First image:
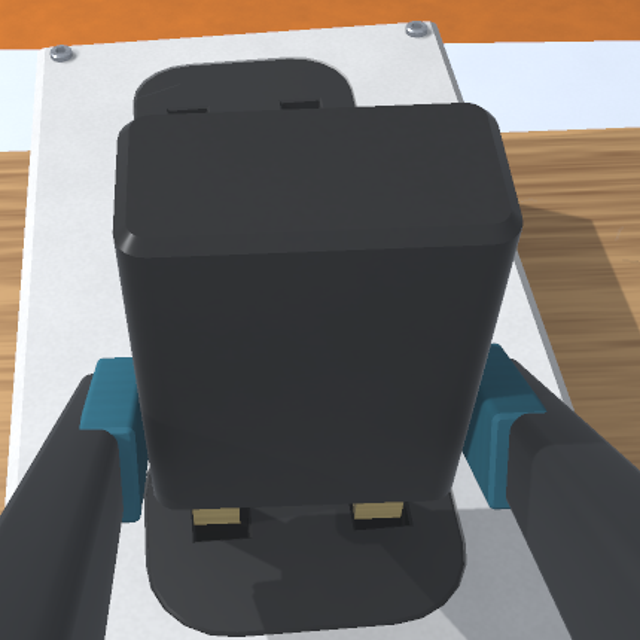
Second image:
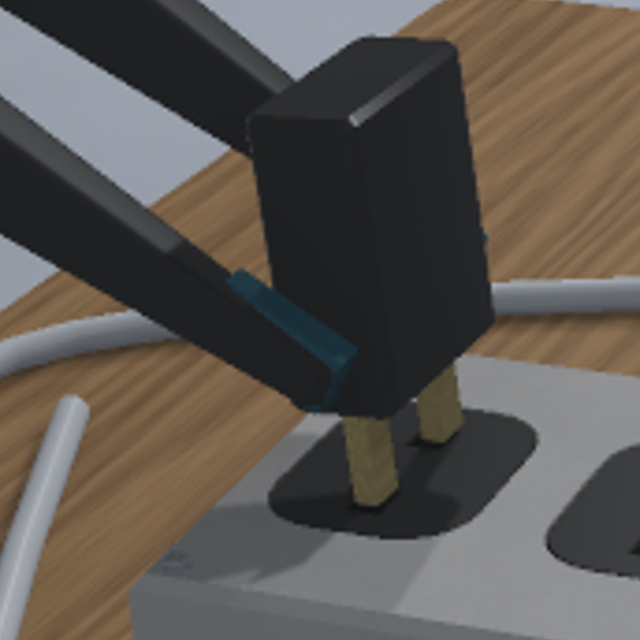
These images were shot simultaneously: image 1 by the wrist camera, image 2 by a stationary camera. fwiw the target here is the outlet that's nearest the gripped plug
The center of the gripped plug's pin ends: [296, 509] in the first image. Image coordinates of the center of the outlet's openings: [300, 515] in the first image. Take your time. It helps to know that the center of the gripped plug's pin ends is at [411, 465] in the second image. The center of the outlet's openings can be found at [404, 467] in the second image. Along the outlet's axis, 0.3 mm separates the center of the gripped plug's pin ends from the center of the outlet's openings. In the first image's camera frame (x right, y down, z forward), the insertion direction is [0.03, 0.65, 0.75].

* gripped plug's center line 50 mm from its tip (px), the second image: [366, 166]
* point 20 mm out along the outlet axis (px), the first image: [304, 428]
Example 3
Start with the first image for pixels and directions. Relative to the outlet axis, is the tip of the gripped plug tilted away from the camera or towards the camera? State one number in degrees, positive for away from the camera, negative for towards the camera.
+4
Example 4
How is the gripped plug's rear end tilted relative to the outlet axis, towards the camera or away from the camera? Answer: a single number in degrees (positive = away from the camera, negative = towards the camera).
-4
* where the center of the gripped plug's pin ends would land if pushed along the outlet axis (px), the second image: [411, 466]
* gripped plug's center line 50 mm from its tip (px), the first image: [307, 270]
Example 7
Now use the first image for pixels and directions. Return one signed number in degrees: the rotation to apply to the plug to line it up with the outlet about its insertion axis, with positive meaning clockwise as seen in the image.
-3
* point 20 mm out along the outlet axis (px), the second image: [395, 351]
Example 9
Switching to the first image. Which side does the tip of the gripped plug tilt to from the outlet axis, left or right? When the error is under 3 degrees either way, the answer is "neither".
neither
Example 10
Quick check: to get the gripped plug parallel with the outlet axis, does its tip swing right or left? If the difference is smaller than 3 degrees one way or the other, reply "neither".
neither
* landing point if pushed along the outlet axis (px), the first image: [296, 511]
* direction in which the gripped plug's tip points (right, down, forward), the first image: [0.03, 0.60, 0.80]
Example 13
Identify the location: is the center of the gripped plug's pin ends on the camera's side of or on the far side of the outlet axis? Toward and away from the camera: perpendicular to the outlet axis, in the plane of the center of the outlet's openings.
far side
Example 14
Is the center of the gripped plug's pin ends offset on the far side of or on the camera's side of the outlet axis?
far side
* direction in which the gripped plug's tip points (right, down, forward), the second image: [0.11, 0.93, 0.36]
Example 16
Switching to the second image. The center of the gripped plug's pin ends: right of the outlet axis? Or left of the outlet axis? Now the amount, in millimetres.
right, 1 mm
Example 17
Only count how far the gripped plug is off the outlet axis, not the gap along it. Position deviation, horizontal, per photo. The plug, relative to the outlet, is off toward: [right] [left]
Right
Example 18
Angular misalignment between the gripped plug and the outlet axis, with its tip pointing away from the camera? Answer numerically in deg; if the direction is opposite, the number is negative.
-2
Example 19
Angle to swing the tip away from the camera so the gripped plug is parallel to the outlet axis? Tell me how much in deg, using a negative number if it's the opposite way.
+2
